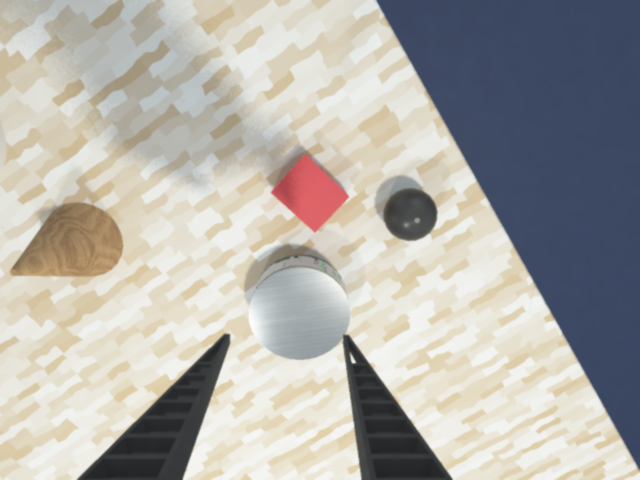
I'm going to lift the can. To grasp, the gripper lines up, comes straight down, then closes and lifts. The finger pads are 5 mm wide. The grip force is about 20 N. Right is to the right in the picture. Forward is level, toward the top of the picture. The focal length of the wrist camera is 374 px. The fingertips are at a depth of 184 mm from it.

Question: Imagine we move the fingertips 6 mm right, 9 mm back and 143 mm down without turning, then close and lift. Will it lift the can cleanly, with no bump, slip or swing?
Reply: No.

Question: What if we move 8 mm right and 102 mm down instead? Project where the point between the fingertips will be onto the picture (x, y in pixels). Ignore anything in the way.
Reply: (306, 268)

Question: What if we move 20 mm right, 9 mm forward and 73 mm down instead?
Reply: (323, 269)

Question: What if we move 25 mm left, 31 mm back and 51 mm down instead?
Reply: (253, 340)

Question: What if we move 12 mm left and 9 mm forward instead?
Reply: (261, 321)

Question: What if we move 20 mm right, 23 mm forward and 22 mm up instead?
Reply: (331, 316)

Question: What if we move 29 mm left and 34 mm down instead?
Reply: (239, 308)

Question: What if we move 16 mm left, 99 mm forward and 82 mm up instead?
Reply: (173, 118)

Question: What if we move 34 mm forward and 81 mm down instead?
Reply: (293, 231)
